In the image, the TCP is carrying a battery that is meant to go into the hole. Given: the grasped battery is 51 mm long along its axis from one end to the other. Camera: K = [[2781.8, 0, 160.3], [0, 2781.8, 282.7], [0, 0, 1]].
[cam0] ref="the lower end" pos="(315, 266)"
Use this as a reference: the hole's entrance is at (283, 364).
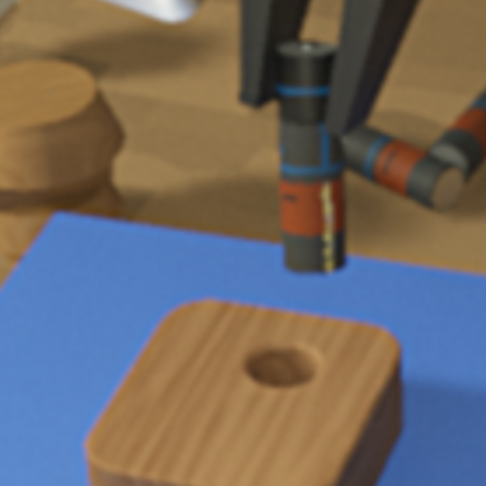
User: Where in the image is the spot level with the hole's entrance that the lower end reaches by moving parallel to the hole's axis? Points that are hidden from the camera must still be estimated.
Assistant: (319, 355)

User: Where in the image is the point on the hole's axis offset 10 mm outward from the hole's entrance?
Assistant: (281, 328)

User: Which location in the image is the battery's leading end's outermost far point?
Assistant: (314, 257)

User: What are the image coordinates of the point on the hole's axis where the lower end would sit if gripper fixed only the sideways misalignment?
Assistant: (278, 275)

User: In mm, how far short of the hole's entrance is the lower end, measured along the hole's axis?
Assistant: 24.3 mm

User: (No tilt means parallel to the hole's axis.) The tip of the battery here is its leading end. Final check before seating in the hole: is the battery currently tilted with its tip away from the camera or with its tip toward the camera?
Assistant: It is tilted with its tip 17° toward the camera.

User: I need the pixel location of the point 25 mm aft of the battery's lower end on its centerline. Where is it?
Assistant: (311, 158)

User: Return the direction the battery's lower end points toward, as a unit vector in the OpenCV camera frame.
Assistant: [0.05, 0.96, 0.29]

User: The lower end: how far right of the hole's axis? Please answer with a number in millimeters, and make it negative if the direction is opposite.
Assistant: 8.2

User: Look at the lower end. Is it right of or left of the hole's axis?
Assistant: right

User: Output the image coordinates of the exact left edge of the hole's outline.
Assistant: (247, 365)

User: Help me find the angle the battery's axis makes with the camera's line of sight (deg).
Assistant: 73
